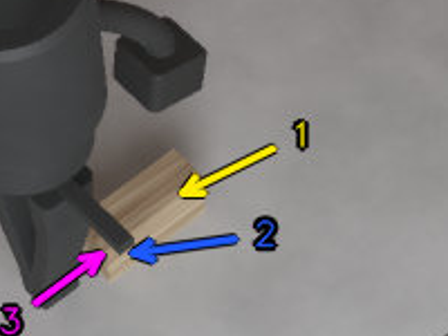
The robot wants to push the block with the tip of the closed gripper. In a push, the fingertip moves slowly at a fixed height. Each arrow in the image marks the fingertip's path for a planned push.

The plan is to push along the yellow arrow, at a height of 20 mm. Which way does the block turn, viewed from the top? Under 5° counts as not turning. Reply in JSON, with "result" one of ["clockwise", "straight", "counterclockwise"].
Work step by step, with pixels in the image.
The push goes from (272, 148) to (183, 192).
In the image, it goes mostly left.
The center of mass is at (142, 215). Projected to the push's height, it's at (141, 211).
The push's line passes through the center of mass.
Pushing left, through the center of mass, slides it with almost no turn.
Answer: {"result": "straight"}
